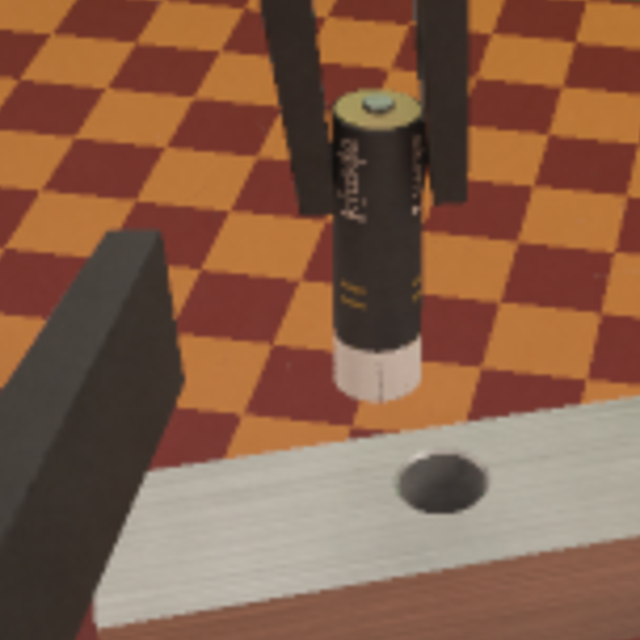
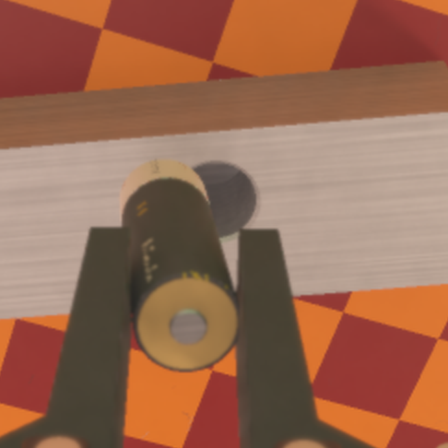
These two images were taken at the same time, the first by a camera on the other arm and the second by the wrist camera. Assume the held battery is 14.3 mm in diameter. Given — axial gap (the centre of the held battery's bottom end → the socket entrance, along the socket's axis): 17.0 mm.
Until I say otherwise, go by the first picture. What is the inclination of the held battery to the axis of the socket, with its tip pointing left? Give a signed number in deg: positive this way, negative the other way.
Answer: +3
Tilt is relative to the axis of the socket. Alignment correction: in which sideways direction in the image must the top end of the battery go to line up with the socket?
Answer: Left
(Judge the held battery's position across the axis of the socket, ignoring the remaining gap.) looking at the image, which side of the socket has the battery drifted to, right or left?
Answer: left
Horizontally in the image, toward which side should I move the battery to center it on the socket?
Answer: The right.
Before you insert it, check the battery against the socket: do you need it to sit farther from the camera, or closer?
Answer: Closer
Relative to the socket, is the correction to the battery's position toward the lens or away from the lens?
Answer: Toward the lens
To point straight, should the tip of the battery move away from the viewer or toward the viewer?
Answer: away
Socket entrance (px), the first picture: [442, 480]
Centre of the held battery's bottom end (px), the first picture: [377, 378]
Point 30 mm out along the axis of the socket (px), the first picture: [437, 345]
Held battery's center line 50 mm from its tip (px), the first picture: [378, 108]
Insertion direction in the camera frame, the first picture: [-0.05, 0.76, 0.65]
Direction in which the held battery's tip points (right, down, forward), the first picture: [-0.09, 0.82, 0.56]
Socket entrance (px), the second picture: [215, 202]
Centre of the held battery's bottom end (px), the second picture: [162, 200]
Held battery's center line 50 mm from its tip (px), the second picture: [187, 324]
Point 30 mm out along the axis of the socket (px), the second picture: [222, 282]
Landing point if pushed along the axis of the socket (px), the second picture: [162, 159]
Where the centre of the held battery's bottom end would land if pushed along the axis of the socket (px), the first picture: [382, 452]
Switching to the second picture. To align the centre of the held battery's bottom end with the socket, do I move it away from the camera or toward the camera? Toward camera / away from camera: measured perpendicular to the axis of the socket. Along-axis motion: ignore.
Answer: Away
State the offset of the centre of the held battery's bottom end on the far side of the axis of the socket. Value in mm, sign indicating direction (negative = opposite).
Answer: -8.9
